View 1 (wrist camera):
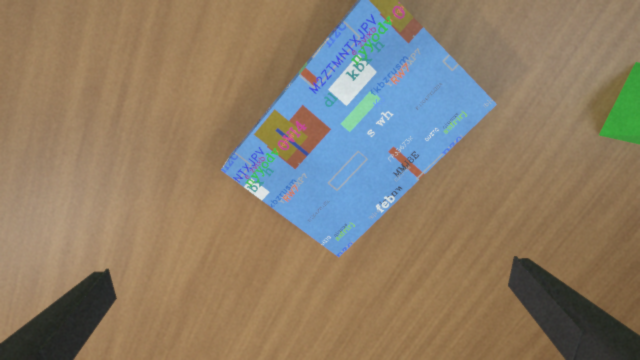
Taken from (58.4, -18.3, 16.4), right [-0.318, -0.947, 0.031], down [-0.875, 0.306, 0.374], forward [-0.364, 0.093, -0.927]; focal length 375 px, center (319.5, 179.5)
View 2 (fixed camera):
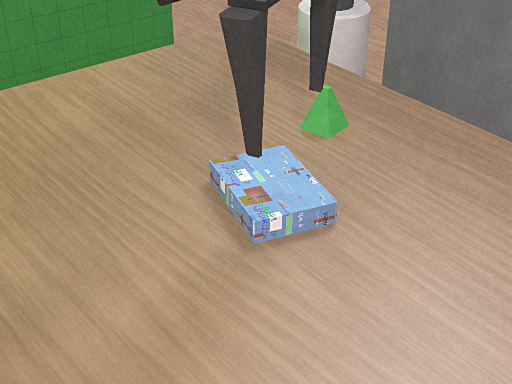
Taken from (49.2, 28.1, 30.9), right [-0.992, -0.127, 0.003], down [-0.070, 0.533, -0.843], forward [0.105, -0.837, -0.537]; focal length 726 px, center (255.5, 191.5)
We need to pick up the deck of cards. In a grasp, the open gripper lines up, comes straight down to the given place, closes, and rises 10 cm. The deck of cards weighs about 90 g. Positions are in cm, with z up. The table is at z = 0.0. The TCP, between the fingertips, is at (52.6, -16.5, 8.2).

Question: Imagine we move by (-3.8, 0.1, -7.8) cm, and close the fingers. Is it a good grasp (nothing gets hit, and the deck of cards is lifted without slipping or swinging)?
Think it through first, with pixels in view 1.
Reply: Open fingertips: (227, 245) and (440, 238)
Their height above the table: 0.5 cm
Way in: clear.
The fingers overlap it by 1.4 cm from their tips.
They only catch its edge, so the first finger pushes it aside.
Answer: No
